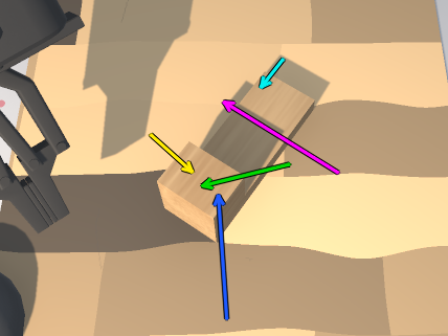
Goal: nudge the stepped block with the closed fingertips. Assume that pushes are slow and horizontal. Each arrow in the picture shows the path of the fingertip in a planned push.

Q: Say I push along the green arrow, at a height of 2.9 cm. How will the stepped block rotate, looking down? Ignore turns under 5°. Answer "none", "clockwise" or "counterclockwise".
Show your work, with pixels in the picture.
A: The push goes from [289, 164] to [202, 185].
In the picture, it goes mostly left.
The center of mass is at [228, 165]. Projected to the push's height, it's at [227, 152].
The push's line passes below the center of mass.
Pushing left, below the center of mass, turns it clockwise.
Answer: clockwise
